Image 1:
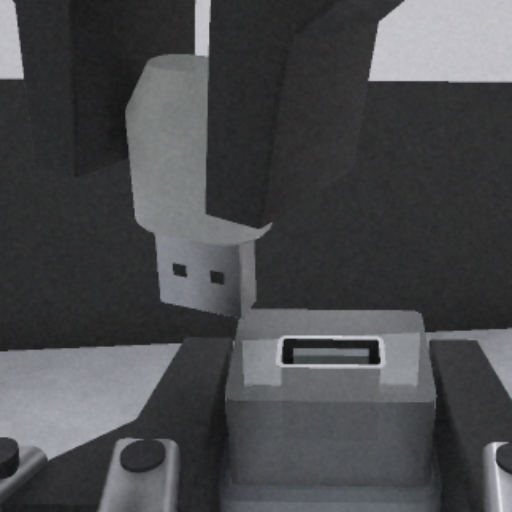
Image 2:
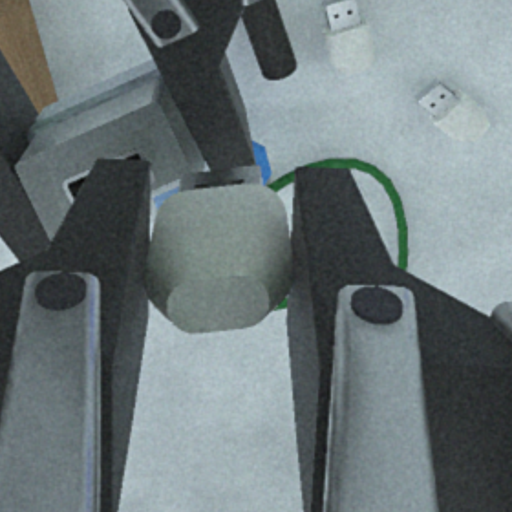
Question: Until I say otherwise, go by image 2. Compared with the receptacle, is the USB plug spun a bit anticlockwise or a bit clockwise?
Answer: clockwise
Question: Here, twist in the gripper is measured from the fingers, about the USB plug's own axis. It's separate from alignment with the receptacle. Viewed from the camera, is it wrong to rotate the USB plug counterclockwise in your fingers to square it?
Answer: Yes
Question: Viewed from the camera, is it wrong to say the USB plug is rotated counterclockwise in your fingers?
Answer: No
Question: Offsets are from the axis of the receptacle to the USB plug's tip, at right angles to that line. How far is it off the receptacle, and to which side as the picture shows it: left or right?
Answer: 17 mm to the right
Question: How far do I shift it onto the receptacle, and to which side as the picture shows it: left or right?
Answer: 17 mm to the left
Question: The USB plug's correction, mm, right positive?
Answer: -17 mm
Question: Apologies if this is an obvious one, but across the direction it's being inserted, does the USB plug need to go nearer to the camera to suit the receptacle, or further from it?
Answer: further
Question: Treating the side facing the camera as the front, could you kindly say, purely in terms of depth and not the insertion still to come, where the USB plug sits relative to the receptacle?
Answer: In front of it
